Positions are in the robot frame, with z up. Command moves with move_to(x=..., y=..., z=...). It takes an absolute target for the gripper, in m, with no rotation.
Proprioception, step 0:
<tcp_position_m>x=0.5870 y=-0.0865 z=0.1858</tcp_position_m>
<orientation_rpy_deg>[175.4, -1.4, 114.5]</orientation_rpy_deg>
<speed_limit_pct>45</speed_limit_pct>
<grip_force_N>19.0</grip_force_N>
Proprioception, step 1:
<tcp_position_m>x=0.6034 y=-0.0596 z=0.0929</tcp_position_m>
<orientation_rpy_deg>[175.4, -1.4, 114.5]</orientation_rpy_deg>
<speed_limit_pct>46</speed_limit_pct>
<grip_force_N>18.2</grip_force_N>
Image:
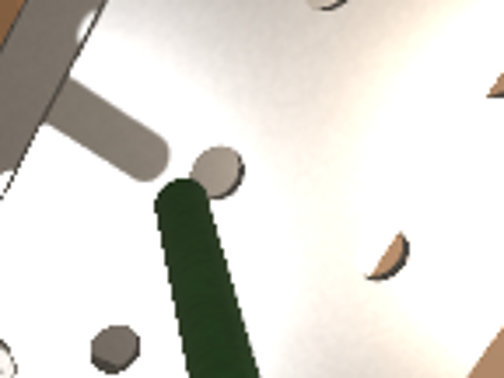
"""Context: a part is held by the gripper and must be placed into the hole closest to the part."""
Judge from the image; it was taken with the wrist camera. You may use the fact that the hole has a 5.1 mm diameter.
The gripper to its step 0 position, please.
move_to(x=0.5870, y=-0.0865, z=0.1858)
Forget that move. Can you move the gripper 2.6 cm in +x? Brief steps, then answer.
Now at x=0.6034 y=-0.0596 z=0.0929
Move by x=0.0260 y=0.0000 z=0.0000
x: 0.6034 + 0.0260 = 0.6294
y: -0.0596 + 0.0000 = -0.0596
z: 0.0929 + 0.0000 = 0.0929
Answer: move_to(x=0.6294, y=-0.0596, z=0.0929)
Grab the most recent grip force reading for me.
18.2 N
